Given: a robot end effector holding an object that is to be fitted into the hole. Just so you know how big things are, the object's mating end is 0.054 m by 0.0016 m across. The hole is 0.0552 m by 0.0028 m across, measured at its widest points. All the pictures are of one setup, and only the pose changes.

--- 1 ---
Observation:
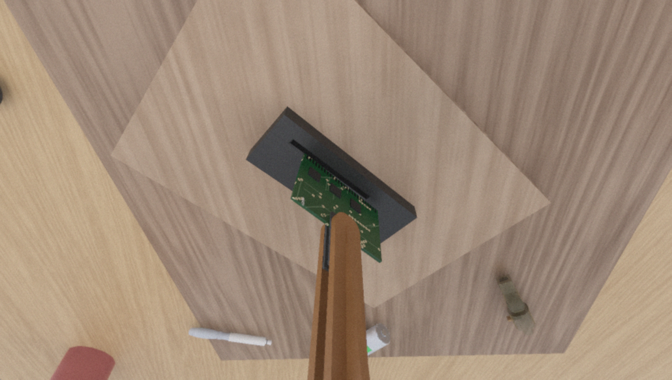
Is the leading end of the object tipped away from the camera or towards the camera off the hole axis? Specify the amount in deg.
away, 4°
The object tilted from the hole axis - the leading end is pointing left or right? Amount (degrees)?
right, 1°
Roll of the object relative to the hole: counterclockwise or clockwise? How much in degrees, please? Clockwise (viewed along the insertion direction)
0°
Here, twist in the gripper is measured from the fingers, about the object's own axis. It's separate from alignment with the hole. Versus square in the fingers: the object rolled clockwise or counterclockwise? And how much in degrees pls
0°
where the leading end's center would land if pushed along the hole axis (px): [342, 182]
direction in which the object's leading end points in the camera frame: [0.05, -0.54, 0.84]

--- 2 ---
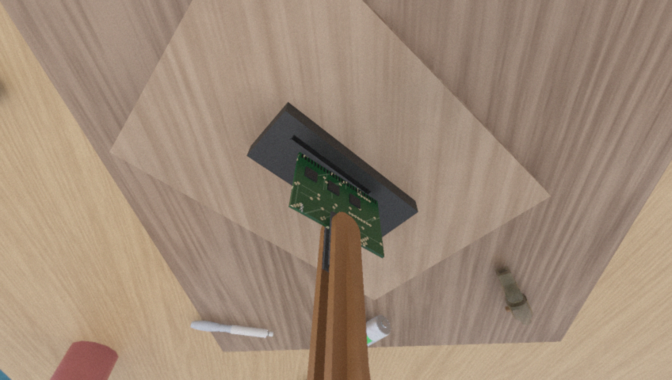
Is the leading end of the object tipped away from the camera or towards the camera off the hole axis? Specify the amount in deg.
towards, 1°
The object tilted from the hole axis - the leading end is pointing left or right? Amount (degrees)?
0°
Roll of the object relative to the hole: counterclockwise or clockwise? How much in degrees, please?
counterclockwise, 3°
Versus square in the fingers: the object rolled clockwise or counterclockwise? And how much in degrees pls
counterclockwise, 3°
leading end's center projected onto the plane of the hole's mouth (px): [339, 175]
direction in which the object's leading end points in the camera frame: [0.01, -0.63, 0.77]

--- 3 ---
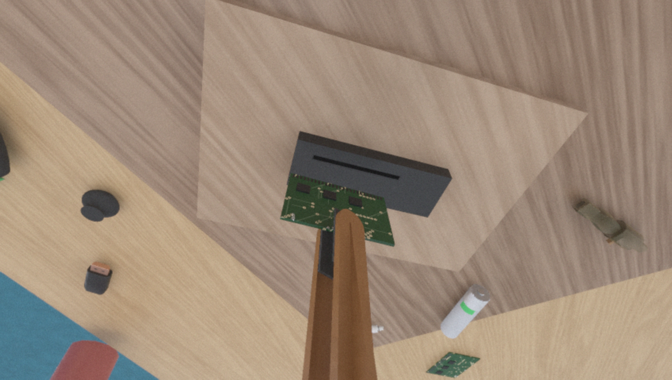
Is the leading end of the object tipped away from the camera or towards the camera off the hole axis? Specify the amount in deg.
away, 8°
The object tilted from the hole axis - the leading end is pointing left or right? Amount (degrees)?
left, 2°
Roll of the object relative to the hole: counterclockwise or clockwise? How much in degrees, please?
clockwise, 1°
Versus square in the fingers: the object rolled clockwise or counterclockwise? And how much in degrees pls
counterclockwise, 24°
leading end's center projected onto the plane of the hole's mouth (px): [338, 163]
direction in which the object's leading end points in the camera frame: [0.00, -0.51, 0.86]

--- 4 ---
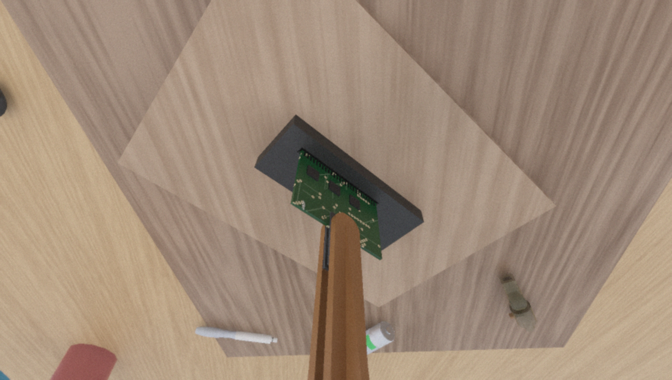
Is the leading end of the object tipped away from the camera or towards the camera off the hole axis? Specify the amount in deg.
0°
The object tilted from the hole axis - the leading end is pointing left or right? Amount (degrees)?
0°
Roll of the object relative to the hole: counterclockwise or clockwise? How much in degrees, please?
0°
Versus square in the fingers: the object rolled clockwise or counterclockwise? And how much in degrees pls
0°
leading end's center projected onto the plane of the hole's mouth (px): [340, 178]
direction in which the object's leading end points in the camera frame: [0.02, -0.62, 0.78]

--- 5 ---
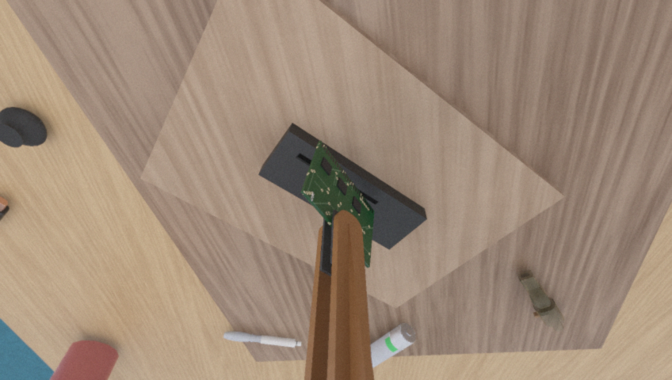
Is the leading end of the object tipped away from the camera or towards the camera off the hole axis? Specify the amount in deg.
towards, 2°
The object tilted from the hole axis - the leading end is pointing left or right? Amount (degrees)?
right, 4°
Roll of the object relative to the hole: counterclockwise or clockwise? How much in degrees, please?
clockwise, 21°
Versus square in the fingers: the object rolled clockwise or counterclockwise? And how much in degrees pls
clockwise, 15°
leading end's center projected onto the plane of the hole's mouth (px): [348, 171]
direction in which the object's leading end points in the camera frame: [0.14, -0.62, 0.77]

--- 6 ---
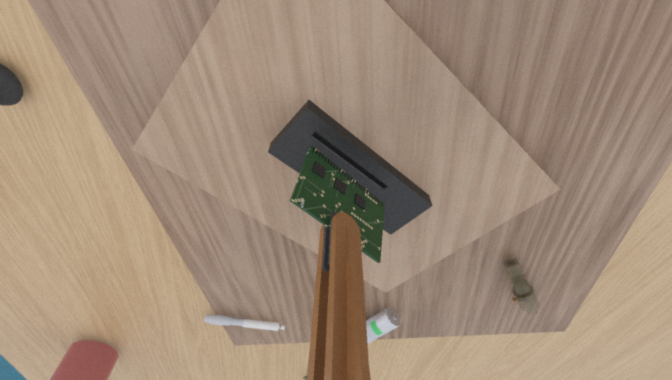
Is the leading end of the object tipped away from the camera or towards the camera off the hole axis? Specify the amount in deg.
towards, 2°
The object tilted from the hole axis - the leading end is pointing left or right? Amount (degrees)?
right, 9°
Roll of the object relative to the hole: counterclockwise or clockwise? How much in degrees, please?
0°
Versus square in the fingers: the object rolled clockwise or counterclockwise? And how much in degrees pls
0°
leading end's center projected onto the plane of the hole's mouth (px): [348, 166]
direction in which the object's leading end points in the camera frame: [0.16, -0.66, 0.74]

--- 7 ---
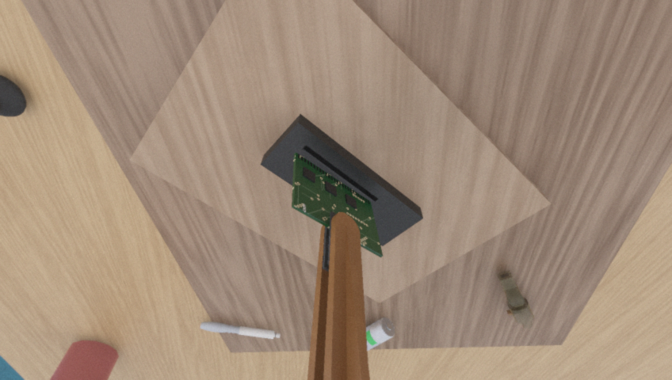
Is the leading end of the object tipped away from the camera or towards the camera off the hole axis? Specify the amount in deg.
towards, 1°
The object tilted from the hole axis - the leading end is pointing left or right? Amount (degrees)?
left, 6°
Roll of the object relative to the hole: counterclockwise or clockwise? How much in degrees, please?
0°
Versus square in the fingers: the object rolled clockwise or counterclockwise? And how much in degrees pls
0°
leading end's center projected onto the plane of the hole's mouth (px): [335, 170]
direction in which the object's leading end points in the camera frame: [-0.07, -0.63, 0.78]

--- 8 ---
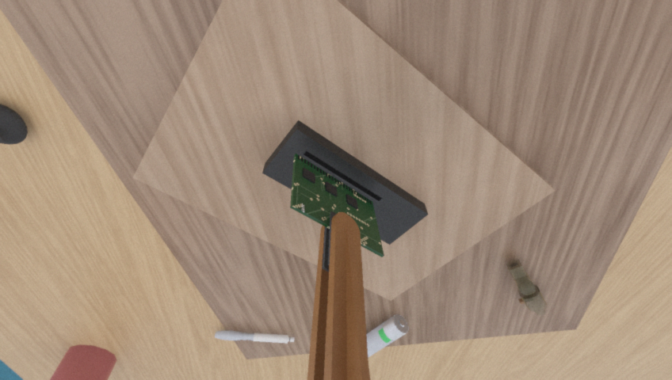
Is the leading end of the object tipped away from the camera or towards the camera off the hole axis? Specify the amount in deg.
0°
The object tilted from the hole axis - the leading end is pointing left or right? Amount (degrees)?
left, 3°
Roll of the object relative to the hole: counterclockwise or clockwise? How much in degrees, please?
clockwise, 2°
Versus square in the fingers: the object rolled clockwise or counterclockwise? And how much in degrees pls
counterclockwise, 2°
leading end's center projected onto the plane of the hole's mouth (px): [335, 171]
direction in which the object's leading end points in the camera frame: [-0.06, -0.62, 0.78]
